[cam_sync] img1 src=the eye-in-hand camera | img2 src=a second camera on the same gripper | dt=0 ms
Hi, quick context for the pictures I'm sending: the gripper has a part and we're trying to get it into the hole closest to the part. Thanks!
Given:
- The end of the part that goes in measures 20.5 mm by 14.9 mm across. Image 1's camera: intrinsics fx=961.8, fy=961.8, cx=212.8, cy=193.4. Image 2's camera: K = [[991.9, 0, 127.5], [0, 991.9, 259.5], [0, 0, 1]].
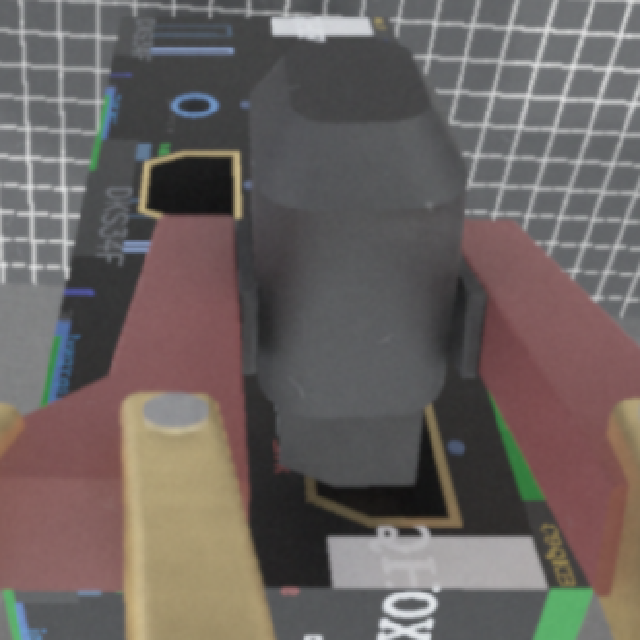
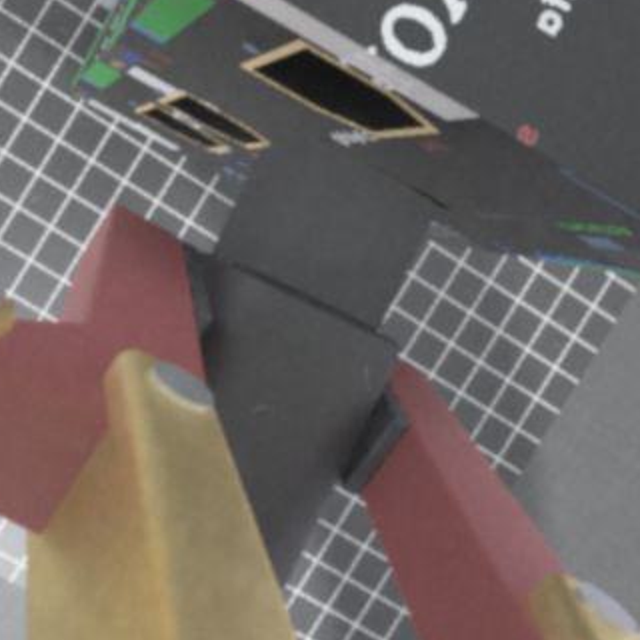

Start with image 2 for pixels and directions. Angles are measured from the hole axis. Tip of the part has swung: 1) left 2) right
1
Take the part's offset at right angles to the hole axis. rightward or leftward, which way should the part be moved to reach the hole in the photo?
leftward
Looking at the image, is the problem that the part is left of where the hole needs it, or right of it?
It's right of it.
